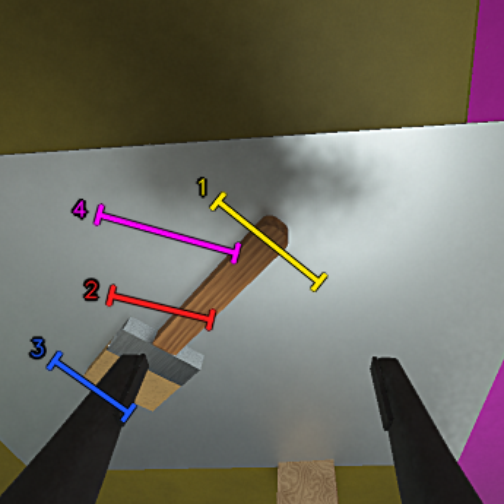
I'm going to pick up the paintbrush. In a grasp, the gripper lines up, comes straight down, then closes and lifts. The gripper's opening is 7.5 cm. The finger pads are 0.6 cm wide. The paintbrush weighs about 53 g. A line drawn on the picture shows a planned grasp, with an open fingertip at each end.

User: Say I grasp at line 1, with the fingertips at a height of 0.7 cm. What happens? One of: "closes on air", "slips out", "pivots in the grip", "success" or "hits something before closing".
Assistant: success
